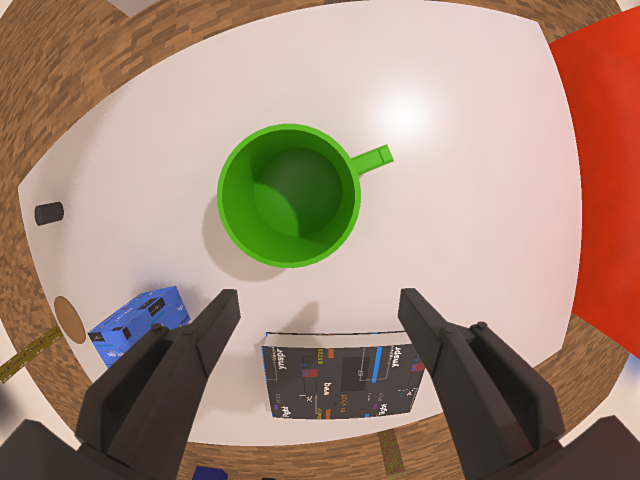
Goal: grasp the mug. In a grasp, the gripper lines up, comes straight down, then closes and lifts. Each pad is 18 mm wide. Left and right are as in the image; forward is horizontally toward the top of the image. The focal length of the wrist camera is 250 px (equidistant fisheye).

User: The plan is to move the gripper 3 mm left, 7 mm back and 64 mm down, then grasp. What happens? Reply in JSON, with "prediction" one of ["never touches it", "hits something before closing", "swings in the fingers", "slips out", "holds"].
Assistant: {"prediction": "never touches it"}

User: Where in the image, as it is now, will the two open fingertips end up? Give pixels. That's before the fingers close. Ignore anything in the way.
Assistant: (259, 274) and (369, 273)

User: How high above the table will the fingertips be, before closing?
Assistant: 44 mm

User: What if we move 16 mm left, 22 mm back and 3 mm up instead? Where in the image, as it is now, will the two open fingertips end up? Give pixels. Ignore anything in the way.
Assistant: (216, 337) and (367, 341)

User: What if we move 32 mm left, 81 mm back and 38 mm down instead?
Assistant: (229, 365) and (332, 370)

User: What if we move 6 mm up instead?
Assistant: (235, 309) and (402, 308)

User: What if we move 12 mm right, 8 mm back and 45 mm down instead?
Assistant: (274, 285) and (395, 284)

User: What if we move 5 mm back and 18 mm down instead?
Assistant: (248, 297) and (389, 296)

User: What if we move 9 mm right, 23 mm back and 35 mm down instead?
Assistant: (269, 311) and (392, 309)
